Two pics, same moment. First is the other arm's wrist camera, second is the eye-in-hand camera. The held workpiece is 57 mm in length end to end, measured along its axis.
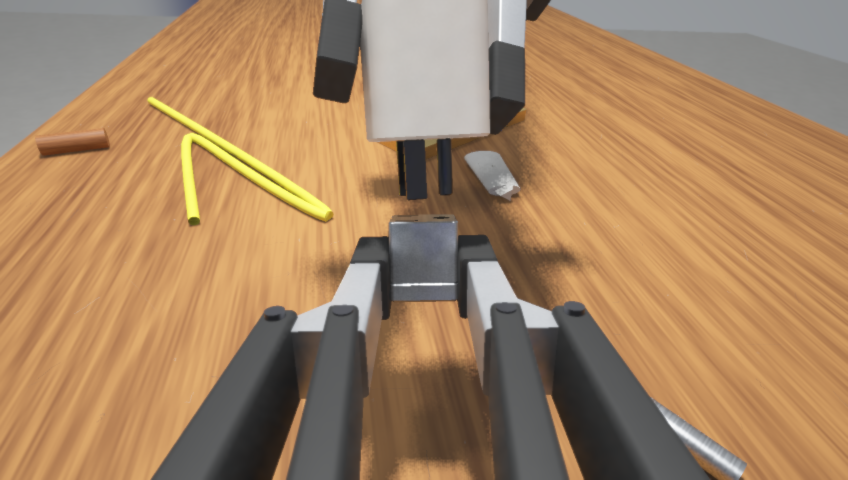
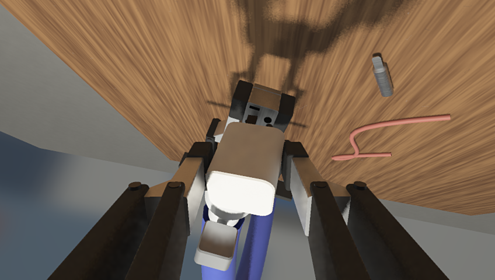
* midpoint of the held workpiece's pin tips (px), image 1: (428, 196)
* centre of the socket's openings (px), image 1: (423, 218)
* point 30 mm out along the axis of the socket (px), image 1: (421, 122)
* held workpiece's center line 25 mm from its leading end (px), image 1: (424, 115)
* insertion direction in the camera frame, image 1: [0.02, 0.98, 0.17]
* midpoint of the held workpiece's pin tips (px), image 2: (260, 124)
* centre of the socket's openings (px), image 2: (259, 117)
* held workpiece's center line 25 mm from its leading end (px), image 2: (252, 151)
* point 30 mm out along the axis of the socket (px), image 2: (251, 148)
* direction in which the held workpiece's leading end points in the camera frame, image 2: [0.23, -0.68, 0.70]
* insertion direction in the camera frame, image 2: [0.19, -0.67, 0.72]
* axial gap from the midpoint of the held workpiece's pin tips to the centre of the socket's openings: 7 mm
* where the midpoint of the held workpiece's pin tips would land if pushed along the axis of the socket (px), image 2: (262, 118)
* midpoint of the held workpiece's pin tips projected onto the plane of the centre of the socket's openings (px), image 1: (428, 217)
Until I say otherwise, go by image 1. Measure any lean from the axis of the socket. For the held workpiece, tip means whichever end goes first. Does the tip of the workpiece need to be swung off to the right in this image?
No.
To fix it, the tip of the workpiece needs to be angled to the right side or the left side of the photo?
It needs to be angled to the left side.
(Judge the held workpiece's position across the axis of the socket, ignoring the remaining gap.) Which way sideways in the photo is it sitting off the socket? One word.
right
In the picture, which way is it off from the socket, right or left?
right
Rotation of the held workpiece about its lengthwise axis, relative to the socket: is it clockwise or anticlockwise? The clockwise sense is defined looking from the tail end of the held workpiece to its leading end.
anticlockwise
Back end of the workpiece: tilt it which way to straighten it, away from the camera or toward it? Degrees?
Away from the camera, 2°
